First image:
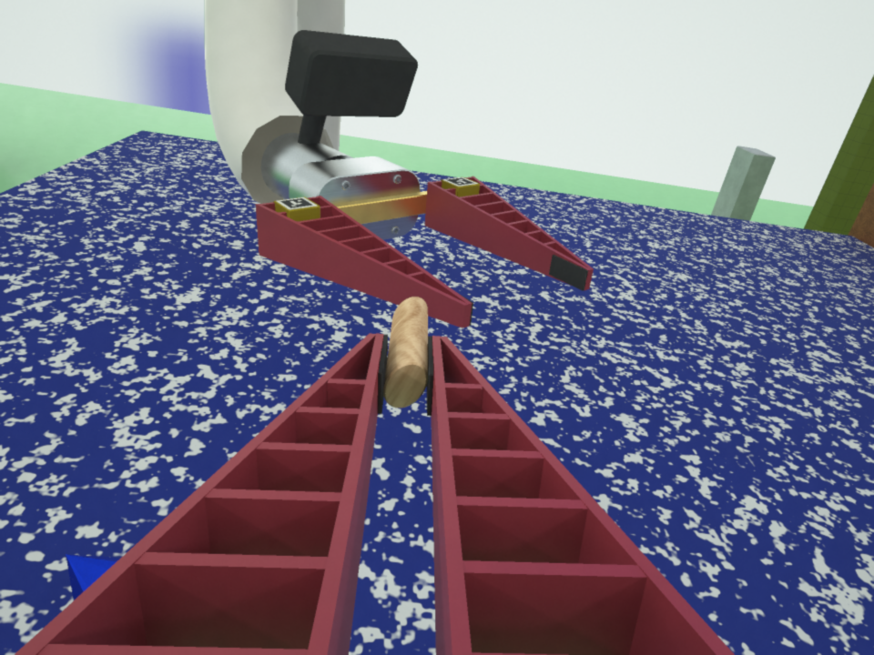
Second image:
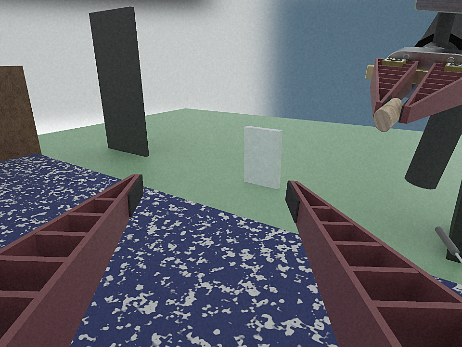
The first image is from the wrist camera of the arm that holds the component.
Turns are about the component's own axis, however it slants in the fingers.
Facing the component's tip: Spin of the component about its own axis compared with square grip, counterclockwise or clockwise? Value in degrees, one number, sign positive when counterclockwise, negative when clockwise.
27

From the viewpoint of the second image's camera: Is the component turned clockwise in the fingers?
no

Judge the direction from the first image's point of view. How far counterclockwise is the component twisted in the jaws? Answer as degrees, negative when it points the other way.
-27

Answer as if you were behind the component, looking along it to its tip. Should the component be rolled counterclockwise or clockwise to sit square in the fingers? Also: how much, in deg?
counterclockwise, 27 deg
